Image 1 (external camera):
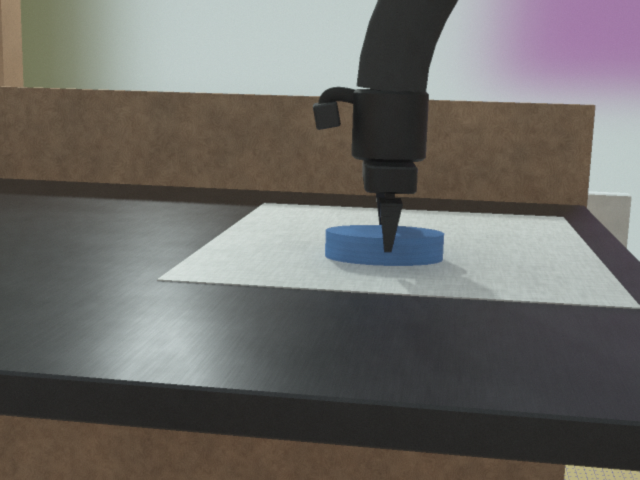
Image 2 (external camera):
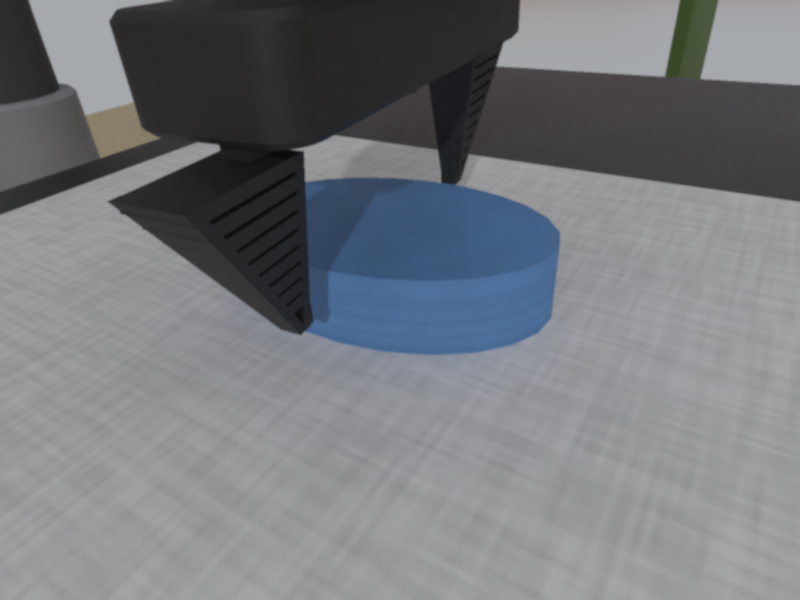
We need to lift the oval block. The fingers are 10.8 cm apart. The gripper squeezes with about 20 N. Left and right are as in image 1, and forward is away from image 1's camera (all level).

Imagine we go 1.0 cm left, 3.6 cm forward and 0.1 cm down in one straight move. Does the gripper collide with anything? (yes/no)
yes
